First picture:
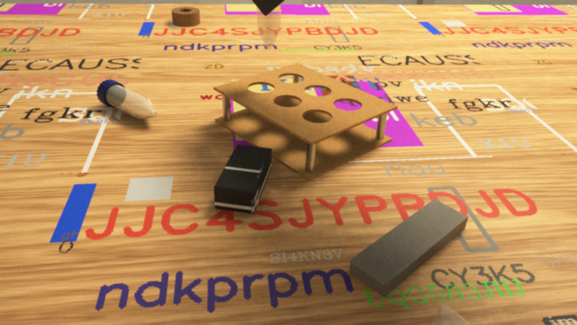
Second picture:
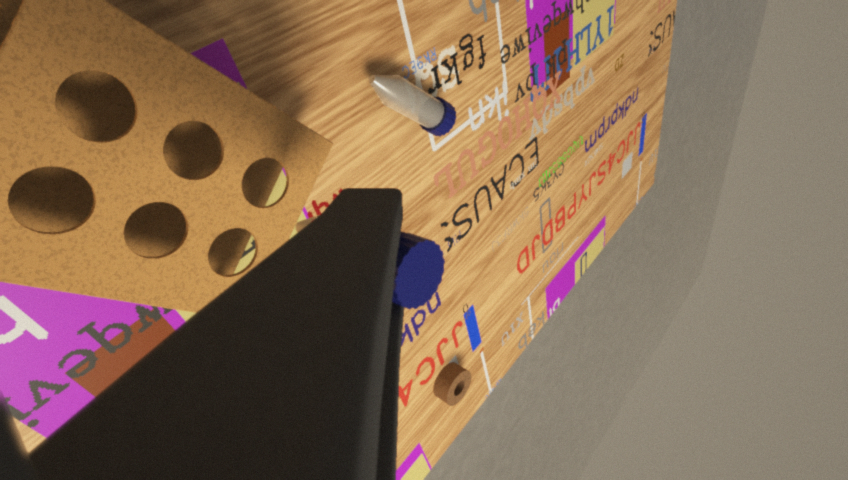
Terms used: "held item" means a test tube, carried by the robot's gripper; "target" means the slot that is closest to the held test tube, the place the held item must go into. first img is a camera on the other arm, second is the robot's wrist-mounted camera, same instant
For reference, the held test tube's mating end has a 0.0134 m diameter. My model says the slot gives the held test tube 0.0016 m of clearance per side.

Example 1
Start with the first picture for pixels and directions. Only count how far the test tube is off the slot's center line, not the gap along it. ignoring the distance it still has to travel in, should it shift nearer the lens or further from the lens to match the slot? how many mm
nearer the lens, 6 mm

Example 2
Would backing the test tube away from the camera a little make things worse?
Yes

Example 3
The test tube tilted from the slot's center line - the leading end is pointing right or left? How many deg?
right, 2°

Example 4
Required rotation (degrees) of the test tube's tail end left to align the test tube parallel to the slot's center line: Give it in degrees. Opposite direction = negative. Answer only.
-2

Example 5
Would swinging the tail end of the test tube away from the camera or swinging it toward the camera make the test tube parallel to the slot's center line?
away

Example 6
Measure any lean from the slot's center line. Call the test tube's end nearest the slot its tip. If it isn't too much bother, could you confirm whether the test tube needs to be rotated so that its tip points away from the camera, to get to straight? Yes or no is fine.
No

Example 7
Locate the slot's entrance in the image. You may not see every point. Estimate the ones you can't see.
(260, 87)

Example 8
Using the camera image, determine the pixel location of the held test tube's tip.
(269, 48)

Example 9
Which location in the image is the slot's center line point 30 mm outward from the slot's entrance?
(261, 38)

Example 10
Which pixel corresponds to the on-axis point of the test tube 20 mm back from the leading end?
(268, 14)

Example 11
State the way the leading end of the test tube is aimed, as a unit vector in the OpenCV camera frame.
[-0.01, 0.81, 0.59]

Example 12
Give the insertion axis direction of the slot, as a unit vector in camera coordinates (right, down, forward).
[-0.03, 0.85, 0.53]

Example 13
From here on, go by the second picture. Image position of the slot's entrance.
(266, 183)

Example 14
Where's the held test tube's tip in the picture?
(300, 226)

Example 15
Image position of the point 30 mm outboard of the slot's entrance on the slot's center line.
(322, 209)

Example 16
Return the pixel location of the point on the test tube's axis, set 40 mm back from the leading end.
(394, 264)

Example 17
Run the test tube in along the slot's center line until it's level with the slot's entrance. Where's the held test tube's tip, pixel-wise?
(260, 205)

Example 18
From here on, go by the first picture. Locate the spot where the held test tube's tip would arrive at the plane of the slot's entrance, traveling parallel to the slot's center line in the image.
(268, 83)
